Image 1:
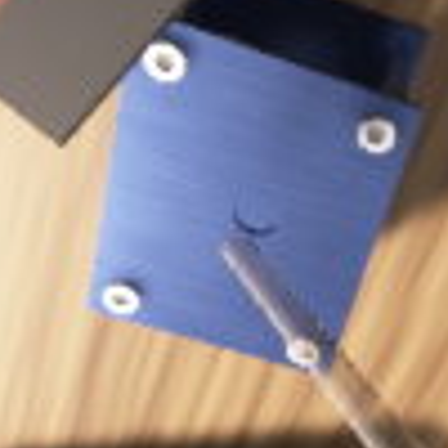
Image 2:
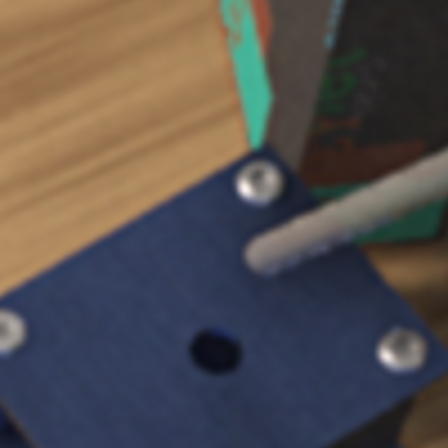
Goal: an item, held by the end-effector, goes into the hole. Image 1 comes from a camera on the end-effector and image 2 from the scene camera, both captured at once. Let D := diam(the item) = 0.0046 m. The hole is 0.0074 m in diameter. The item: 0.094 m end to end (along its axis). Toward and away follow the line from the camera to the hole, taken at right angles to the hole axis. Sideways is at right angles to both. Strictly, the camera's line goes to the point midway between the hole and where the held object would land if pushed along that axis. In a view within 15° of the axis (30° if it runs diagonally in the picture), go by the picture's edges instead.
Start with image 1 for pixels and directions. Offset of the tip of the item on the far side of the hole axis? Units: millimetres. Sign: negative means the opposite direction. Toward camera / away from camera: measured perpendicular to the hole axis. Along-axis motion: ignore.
-5.2

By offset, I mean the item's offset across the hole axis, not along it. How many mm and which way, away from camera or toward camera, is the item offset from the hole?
5.2 mm toward the camera.

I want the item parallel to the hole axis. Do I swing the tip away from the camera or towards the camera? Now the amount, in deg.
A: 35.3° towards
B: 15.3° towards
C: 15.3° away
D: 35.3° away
B

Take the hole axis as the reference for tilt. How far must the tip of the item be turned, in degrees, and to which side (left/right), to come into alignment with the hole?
24.8 degrees, right
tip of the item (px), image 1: (238, 248)
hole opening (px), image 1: (255, 215)
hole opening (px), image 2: (216, 351)
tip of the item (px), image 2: (262, 257)
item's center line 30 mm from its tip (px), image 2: (403, 193)
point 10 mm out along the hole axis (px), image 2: (225, 314)
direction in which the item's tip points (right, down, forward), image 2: [-0.43, 0.17, 0.89]
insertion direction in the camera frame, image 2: [-0.01, 0.43, 0.90]
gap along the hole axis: 18.6 mm
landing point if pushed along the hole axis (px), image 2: (243, 328)
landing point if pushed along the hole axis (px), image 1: (258, 186)
